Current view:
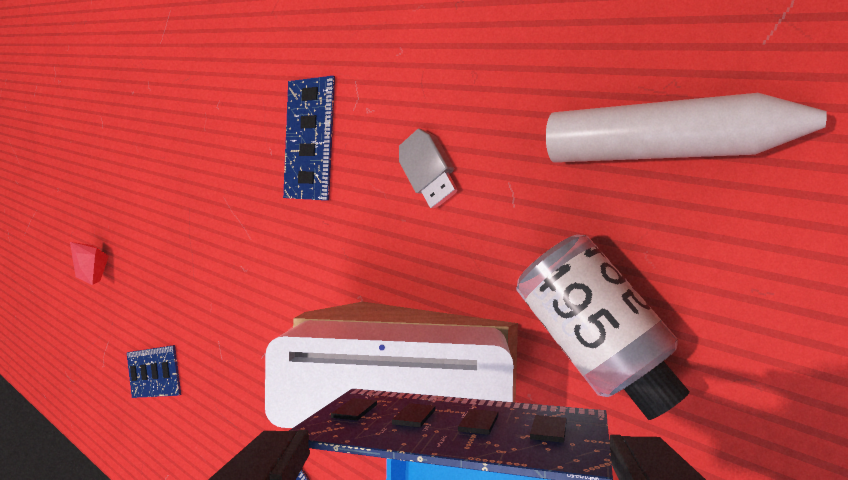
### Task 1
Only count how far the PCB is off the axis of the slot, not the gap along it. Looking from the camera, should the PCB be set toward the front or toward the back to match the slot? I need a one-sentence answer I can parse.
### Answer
It should be set toward the back.

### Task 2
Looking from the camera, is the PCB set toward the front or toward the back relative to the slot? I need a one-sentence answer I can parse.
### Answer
It is set toward the front.

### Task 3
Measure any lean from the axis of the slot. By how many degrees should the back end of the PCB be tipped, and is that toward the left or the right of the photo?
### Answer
13°, toward the right.

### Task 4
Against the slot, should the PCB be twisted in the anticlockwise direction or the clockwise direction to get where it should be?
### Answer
clockwise

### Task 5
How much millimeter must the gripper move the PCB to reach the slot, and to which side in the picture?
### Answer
26 mm to the left

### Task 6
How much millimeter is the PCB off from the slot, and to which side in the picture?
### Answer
26 mm to the right
